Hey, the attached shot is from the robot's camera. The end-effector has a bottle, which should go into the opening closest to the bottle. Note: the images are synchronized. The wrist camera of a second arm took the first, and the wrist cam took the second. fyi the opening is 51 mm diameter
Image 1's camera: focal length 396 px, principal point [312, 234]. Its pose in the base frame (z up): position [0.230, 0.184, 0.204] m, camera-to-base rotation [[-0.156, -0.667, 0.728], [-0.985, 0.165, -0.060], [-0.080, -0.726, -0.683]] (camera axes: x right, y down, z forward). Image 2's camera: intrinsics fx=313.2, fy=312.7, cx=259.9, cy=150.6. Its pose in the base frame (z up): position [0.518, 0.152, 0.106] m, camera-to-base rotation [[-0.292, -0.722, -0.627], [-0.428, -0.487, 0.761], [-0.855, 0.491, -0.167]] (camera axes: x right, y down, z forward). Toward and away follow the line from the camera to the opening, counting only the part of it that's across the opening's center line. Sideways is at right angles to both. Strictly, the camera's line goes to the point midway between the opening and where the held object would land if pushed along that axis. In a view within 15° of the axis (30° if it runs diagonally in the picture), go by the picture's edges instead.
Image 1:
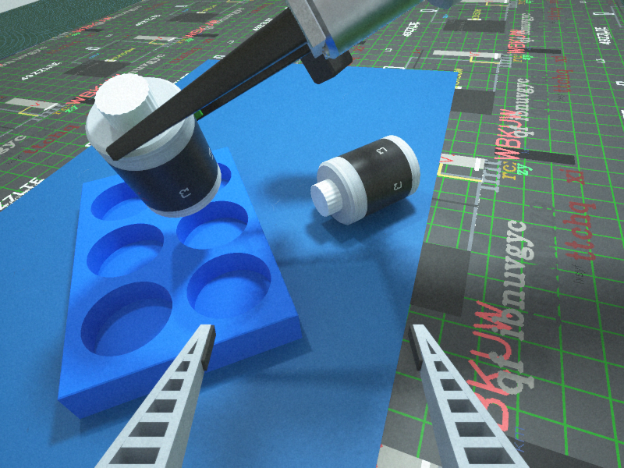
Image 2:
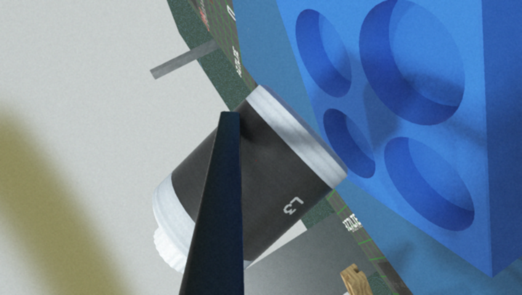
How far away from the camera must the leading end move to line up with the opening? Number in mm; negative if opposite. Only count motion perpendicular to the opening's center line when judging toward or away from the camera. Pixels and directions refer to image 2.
-11
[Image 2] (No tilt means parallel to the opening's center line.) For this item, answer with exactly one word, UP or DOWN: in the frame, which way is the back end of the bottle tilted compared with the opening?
DOWN
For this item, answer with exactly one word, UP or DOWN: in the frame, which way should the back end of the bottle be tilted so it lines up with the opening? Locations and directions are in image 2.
UP
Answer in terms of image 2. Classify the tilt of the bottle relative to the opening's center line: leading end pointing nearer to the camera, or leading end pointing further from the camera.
nearer
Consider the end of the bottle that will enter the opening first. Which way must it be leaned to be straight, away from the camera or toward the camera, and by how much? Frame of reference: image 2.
Away from the camera, 16°
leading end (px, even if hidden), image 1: [182, 183]
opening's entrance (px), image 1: [212, 223]
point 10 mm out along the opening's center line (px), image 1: [208, 212]
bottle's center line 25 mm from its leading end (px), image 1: [166, 159]
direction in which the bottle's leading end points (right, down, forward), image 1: [0.07, 0.43, 0.90]
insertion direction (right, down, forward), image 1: [0.08, 0.73, 0.68]
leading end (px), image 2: [306, 126]
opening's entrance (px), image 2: [403, 67]
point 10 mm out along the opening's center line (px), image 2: [382, 78]
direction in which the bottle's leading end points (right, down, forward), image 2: [0.72, -0.69, -0.11]
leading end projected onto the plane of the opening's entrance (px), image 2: [389, 79]
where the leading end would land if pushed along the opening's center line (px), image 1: [200, 232]
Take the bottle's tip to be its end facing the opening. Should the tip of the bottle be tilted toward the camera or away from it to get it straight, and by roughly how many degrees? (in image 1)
Toward the camera, 20°
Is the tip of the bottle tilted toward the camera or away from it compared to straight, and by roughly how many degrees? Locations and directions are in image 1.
Away from the camera, 20°
